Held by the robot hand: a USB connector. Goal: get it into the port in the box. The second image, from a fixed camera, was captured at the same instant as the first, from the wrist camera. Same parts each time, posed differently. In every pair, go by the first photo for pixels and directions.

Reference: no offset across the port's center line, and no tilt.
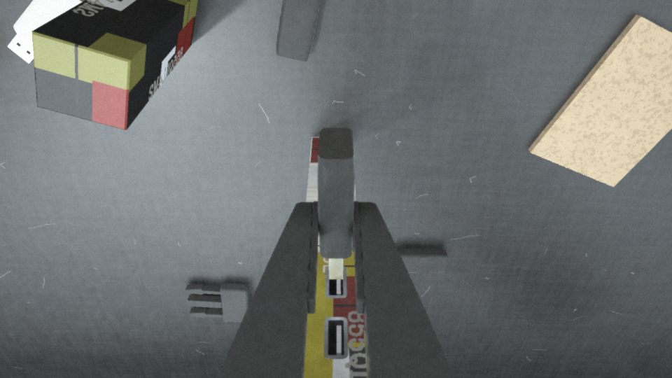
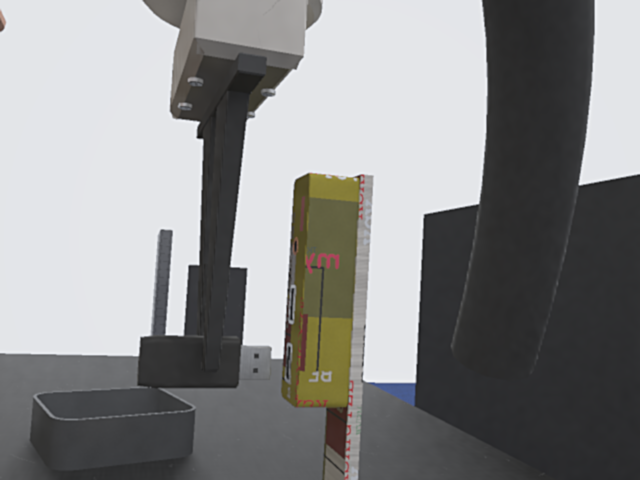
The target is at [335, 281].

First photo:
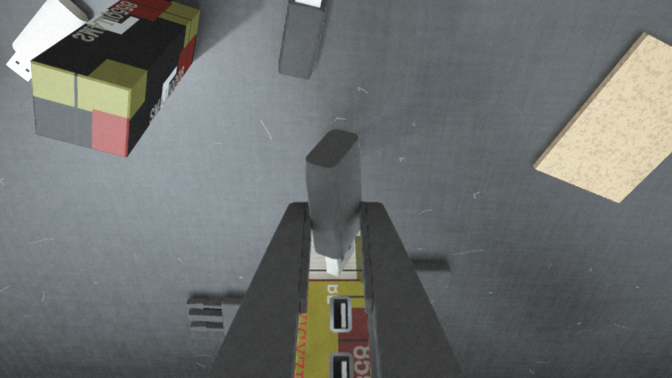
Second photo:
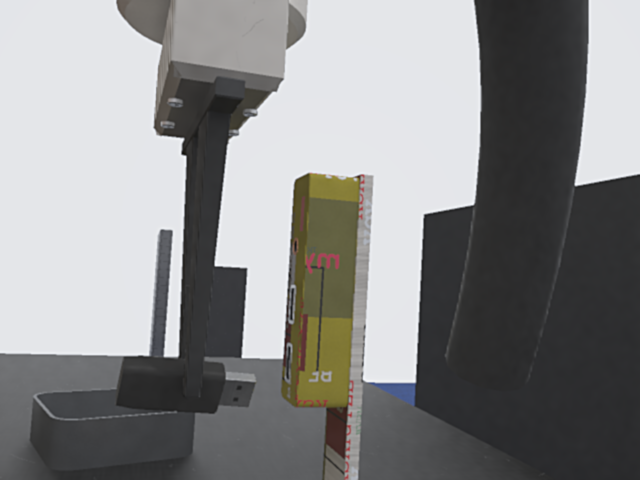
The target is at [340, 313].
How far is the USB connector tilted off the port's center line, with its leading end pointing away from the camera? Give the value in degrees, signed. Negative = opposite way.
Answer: 5
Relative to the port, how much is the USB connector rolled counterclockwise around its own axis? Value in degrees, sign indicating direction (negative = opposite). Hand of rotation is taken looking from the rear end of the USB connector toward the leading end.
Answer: -27
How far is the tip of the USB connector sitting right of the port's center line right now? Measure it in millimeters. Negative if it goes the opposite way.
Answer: 0
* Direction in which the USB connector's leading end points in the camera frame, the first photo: [0.05, 0.75, 0.66]

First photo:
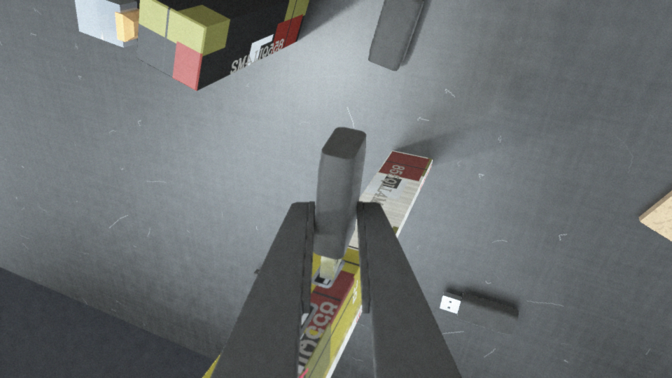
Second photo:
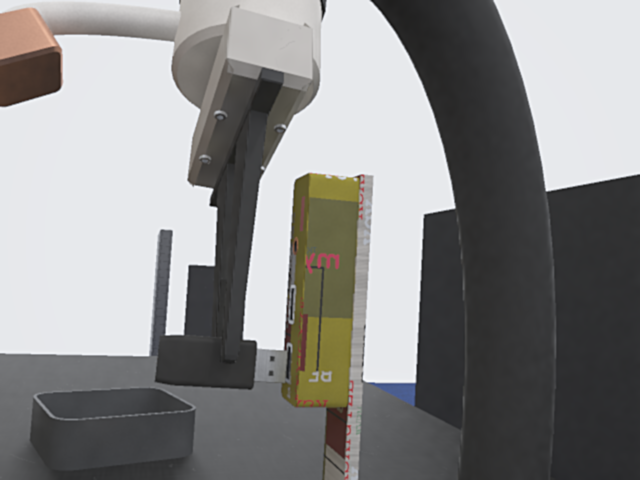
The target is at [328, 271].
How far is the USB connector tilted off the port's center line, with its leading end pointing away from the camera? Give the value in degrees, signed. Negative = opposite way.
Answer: 4
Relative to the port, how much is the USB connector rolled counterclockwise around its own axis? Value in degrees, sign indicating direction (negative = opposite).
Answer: 6
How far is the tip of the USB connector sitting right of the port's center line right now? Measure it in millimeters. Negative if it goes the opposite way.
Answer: 1
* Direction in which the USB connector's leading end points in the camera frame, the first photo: [-0.08, 0.81, 0.58]

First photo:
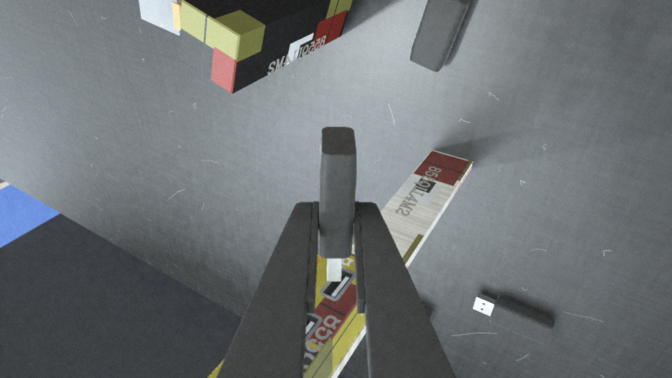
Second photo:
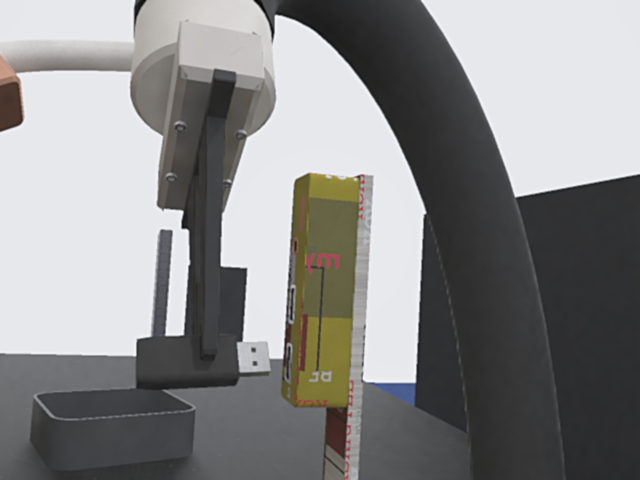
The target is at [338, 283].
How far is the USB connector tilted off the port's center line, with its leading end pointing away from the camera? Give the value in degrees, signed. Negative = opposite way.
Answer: -3
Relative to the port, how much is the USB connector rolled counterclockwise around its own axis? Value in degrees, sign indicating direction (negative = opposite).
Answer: 32
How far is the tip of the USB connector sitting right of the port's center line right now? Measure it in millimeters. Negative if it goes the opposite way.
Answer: -2
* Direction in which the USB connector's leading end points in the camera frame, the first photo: [-0.03, 0.83, 0.55]

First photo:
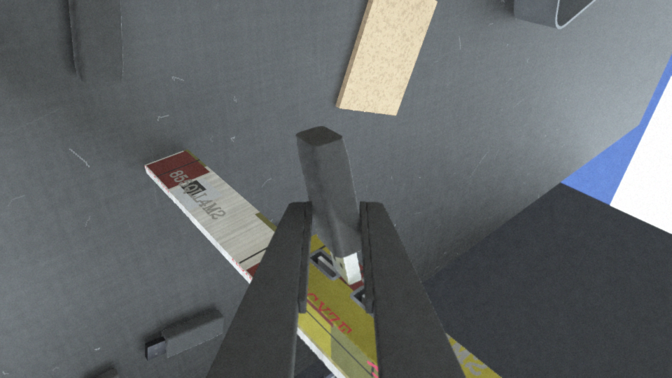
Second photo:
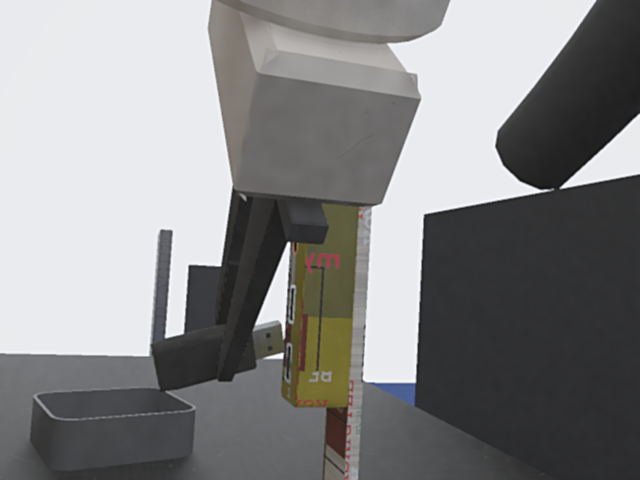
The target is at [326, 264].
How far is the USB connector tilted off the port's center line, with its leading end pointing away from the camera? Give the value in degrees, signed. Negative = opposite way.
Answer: -11
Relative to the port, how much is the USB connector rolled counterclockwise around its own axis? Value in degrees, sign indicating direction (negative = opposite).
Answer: -15
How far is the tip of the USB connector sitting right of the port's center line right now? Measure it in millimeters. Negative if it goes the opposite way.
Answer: 7
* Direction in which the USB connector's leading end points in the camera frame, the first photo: [0.18, 0.89, 0.42]
